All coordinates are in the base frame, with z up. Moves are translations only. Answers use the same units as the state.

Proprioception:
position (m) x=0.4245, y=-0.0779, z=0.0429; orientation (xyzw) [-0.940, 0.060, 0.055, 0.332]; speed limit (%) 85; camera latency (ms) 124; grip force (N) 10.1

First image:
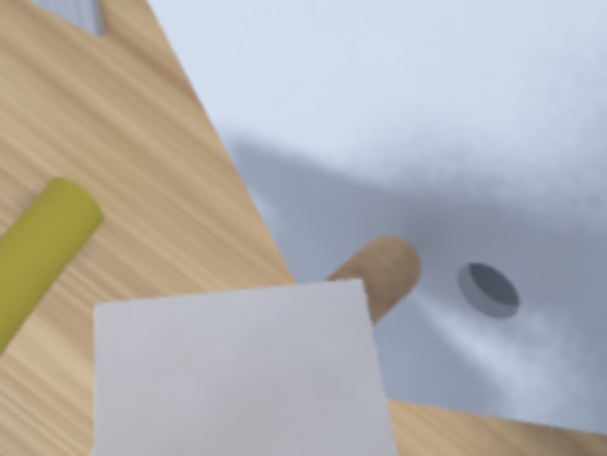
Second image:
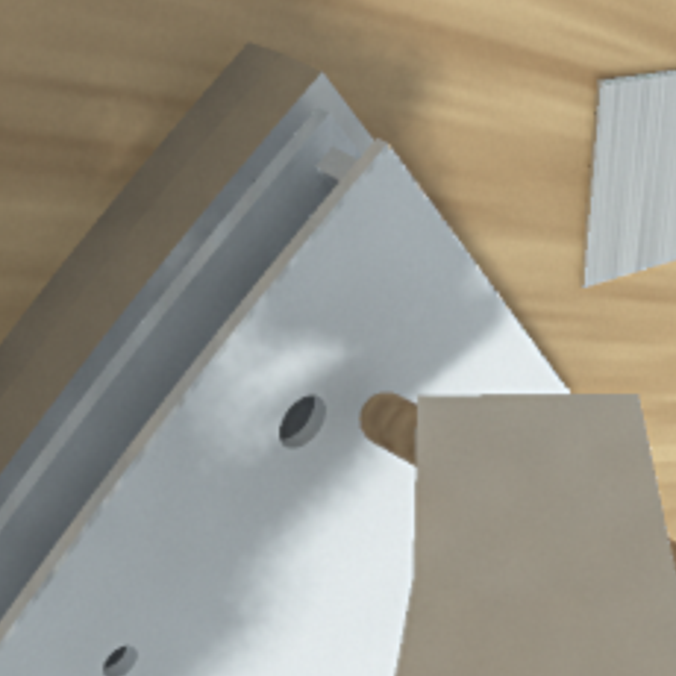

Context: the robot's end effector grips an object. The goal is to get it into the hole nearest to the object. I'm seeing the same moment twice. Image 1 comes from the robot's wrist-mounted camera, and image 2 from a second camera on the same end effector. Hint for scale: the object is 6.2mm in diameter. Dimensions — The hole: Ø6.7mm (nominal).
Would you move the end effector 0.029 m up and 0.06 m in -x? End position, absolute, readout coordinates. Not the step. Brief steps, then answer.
Now at x=0.4245, y=-0.0779, z=0.0429
Move by x=-0.0600, y=0.0000, z=0.0290
x: 0.4245 - 0.0600 = 0.3645
y: -0.0779 + 0.0000 = -0.0779
z: 0.0429 + 0.0290 = 0.0719
Answer: x=0.3645, y=-0.0779, z=0.0719
